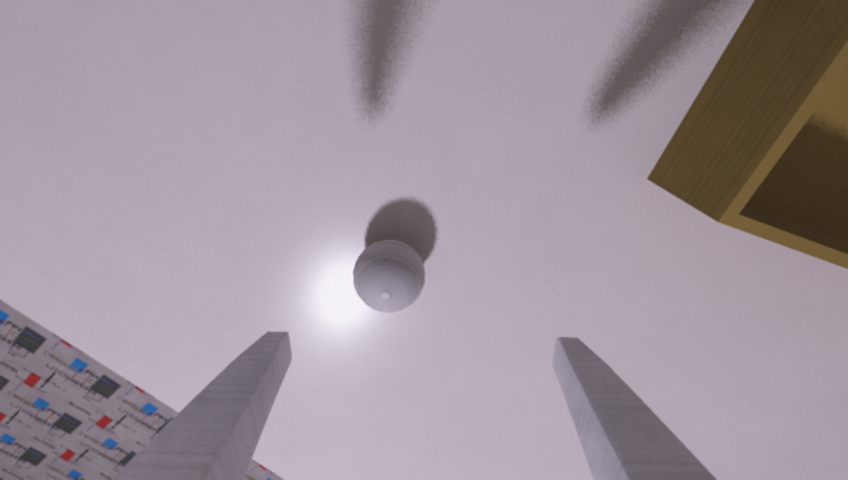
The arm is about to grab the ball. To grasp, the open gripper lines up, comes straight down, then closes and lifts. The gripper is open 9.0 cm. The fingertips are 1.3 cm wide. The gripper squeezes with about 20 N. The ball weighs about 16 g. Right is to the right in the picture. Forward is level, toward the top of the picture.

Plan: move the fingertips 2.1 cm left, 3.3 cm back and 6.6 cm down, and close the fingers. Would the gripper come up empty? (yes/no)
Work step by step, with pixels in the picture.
Open fingertips: [298, 311] and [470, 314]
Their height above the table: 2.4 cm
Way in: clear.
The fingers overlap it by 0.8 cm from their tips.
They meet a corner or a slope.
That's too steep for friction to hold.
Answer: yes

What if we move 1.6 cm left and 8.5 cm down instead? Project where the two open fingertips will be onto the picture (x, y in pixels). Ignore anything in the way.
[308, 238] and [479, 242]

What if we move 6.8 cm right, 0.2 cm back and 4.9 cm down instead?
[475, 277] and [675, 281]

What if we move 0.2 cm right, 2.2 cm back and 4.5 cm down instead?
[331, 319] and [525, 323]

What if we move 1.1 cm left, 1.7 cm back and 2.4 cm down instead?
[286, 338] and [505, 343]

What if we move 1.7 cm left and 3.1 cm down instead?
[271, 294] and [491, 299]

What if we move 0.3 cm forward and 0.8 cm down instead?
[296, 321] and [548, 326]
